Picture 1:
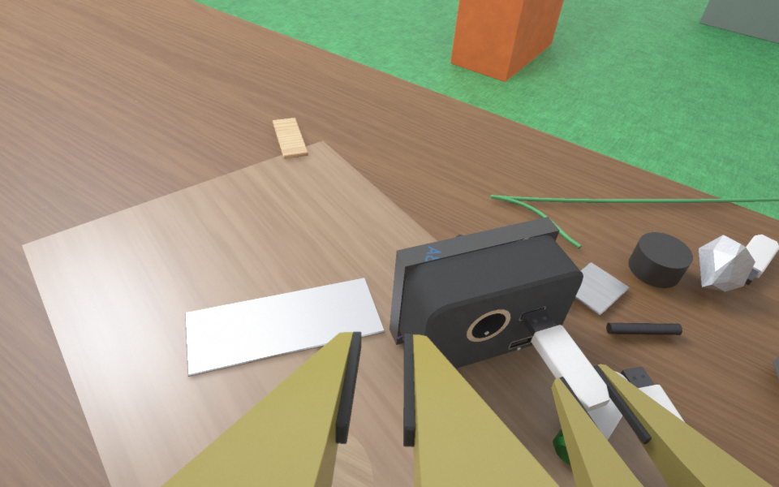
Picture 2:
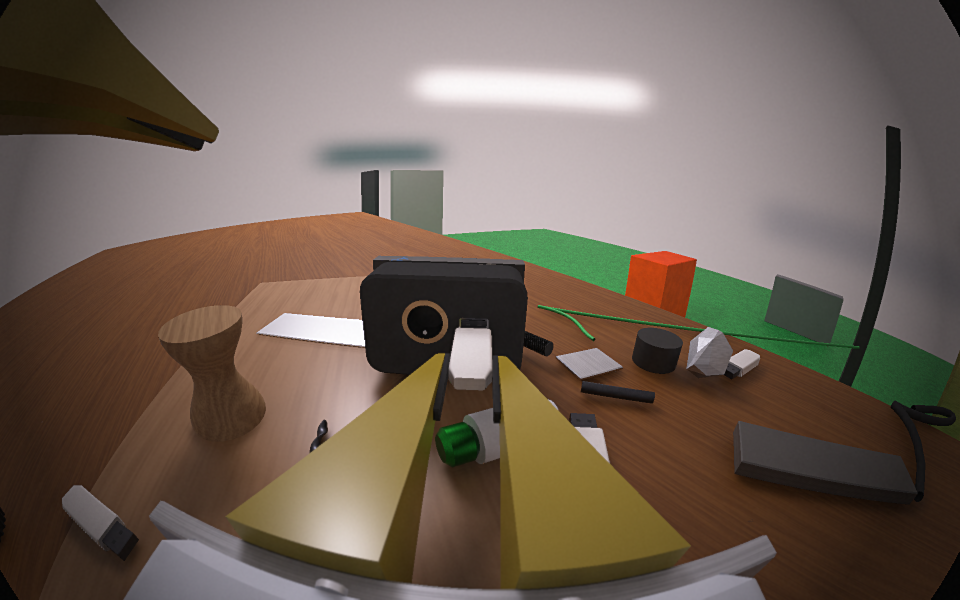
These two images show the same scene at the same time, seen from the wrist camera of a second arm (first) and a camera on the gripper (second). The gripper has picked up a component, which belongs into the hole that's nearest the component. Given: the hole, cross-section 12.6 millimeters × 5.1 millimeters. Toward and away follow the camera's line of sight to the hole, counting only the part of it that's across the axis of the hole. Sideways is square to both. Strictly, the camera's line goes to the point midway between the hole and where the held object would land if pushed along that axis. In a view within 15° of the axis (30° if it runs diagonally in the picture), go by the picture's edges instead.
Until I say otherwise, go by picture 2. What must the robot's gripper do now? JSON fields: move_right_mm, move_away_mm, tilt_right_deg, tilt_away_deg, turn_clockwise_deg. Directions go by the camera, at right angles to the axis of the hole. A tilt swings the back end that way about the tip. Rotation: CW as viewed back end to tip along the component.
{"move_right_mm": 0.0, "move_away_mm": 0.1, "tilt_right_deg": 0, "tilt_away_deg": 0, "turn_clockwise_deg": 0}
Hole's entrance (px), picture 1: [532, 313]
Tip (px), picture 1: [532, 313]
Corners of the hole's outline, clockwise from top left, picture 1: [522, 313], [544, 307], [541, 313], [520, 320]
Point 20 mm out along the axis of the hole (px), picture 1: [555, 346]
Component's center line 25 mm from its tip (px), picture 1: [561, 354]
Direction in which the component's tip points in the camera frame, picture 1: [-0.35, -0.66, 0.66]
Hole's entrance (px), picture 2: [473, 324]
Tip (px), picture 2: [473, 324]
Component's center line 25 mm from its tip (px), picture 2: [472, 348]
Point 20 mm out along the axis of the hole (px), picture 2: [472, 343]
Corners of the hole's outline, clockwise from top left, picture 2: [461, 319], [487, 320], [486, 329], [460, 328]
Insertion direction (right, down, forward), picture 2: [0.03, -0.32, 0.95]
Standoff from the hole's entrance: 0.2 mm
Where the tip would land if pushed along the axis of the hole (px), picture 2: [473, 324]
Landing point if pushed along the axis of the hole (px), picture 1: [532, 313]
